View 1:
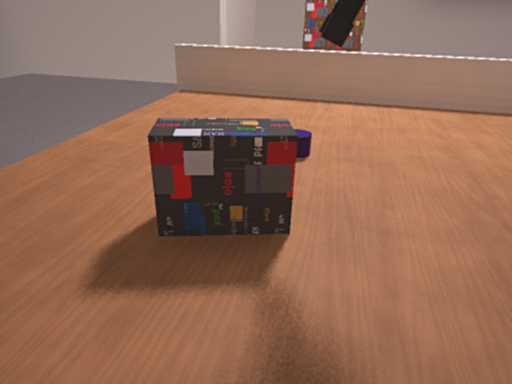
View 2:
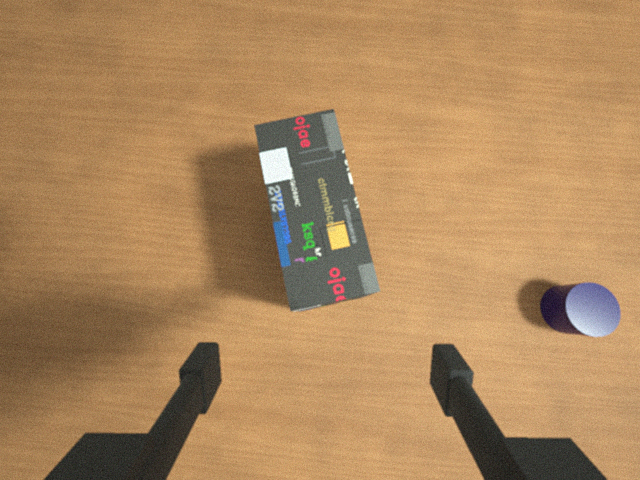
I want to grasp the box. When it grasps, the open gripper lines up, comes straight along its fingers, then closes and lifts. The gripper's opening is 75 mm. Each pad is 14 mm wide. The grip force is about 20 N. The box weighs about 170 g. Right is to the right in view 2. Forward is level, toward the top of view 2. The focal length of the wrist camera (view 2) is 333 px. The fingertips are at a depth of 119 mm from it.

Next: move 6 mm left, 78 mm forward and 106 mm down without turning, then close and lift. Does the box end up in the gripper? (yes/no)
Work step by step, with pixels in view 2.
Open fingertips: (264, 226) and (368, 226)
Their height above the table: 68 mm
Way in: clear.
The fingers overlap it by 37 mm from their tips.
Width at the pads: 59 mm
Once gripped, the pads press on it about 10° from head-on.
Weight: about 170 g
Center of mass: (315, 223)
The pads can hold that.
Answer: yes

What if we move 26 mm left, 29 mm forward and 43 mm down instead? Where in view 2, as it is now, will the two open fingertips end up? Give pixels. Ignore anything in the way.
(198, 289) and (347, 290)
